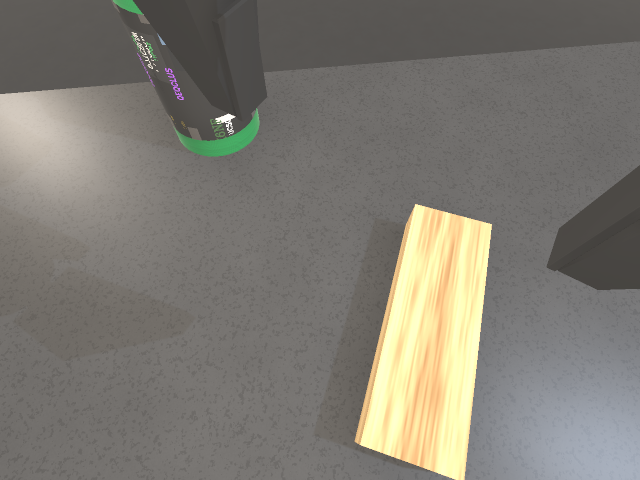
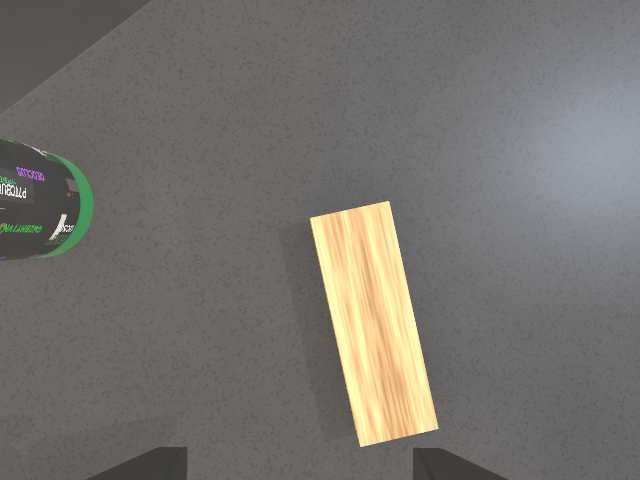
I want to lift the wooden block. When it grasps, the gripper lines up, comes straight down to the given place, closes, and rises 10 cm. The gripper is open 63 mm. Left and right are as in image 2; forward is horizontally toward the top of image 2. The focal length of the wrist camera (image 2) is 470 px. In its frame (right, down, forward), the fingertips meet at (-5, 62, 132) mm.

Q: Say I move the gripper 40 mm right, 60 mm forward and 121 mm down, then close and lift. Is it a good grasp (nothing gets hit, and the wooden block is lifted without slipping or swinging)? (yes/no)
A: no

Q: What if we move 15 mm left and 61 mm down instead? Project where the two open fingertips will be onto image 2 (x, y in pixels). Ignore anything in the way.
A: (187, 391) and (342, 393)

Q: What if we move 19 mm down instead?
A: (202, 433) and (398, 434)

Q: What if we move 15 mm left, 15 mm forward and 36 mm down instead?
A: (171, 370) and (349, 372)

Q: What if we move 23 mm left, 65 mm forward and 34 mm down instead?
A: (145, 229) and (326, 233)
